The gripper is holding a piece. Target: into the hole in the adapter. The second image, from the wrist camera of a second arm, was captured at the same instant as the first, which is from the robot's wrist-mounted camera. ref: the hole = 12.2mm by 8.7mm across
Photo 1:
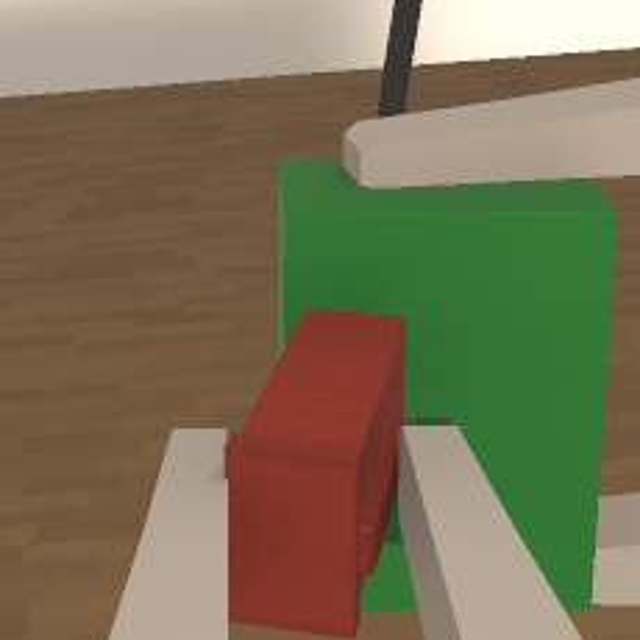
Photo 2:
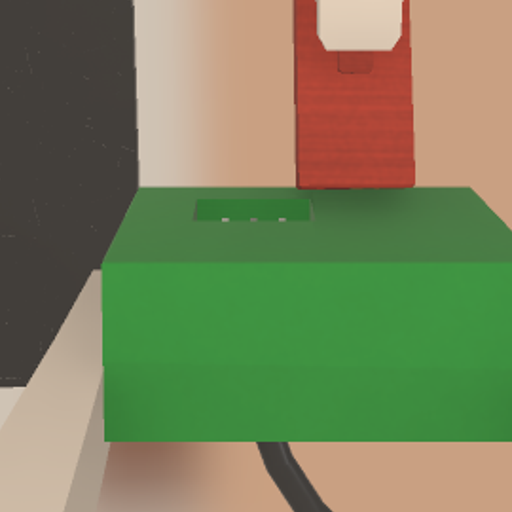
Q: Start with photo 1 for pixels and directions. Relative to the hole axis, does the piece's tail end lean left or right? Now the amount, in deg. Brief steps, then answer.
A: Tip at (355, 375)
20 mm back along its center line: (308, 495)
If it were straight, that would be at (380, 497)
The difference has a component of 69.9 px left
At about 14.05 px/mm, that's 69.9 / 14.05 = 5.0 mm
Its tail end leans asin(5.0 / 20) = 14° that way, so its tip points right
=> left, 14 deg
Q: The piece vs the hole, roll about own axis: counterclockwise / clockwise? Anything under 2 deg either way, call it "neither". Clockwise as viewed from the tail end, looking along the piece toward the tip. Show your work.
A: Across its tip, its midline runs from (306, 371) to (405, 380)
Matched to the hole, that would run from (306, 371) to (405, 380)
So it's rolled about 0°
=> neither
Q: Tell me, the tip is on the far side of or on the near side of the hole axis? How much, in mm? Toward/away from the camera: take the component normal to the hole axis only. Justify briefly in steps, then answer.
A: Photo 1: tip at (355, 375), hole at (398, 482)
Photo 2: tip at (353, 188), hole at (253, 209)
Let g be the gap along the axis, d the offset away from photo 1's camera, and s the offset to the right in photo 1
s ≈ -1.6 mm
In photo 1 it looks -9.2 mm out along the axis: 0.5 g + 0.87 d + 0.01 s = -9.2
In photo 2 it looks 2.2 mm out along the axis: 0.97 g - 0.06 d - 0.25 s = 2.2
Solving: g = 1.2 mm, d = -11.2 mm
=> near side, 11.2 mm
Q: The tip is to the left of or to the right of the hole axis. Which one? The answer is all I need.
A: left
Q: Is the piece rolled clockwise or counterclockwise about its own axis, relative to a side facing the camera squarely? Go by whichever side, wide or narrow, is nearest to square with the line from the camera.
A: counterclockwise
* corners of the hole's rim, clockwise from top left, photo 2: (197, 198), (310, 198), (315, 220), (192, 220)
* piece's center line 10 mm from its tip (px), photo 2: (351, 96)
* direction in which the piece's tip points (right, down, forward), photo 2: [0.01, 0.99, -0.15]
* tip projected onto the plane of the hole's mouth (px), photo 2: (353, 199)
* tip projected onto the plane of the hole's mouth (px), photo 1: (354, 369)
